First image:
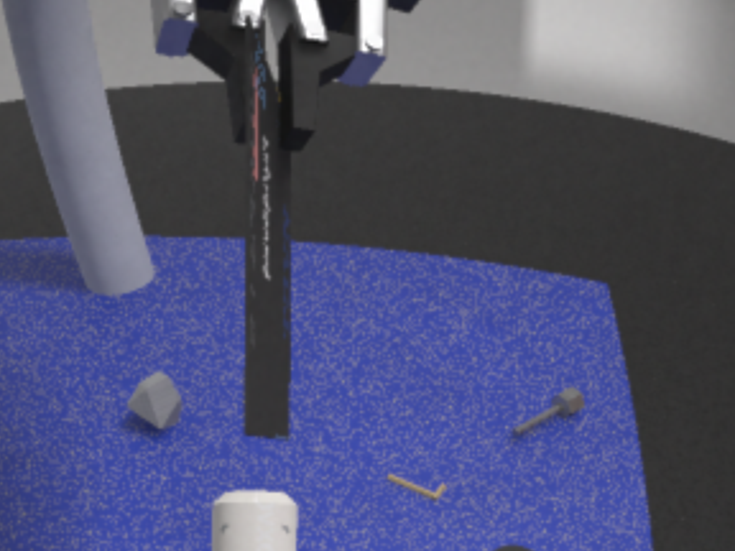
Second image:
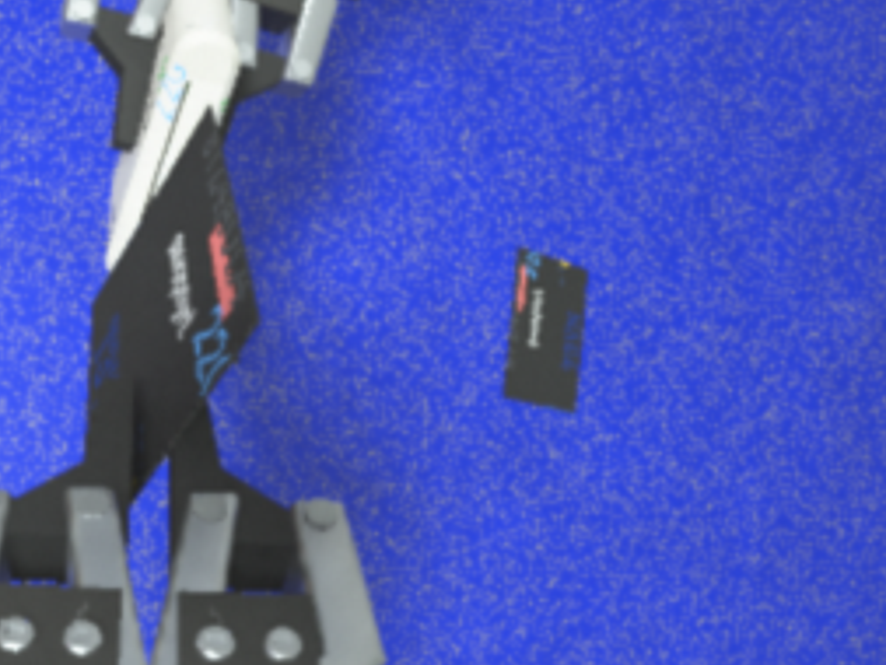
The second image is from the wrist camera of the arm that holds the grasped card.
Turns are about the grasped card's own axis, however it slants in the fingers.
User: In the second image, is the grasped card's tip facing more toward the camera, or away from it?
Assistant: Away

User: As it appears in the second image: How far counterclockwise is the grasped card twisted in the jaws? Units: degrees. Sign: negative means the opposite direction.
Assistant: -26

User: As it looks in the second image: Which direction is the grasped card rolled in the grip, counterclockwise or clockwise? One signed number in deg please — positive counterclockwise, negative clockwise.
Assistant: -26
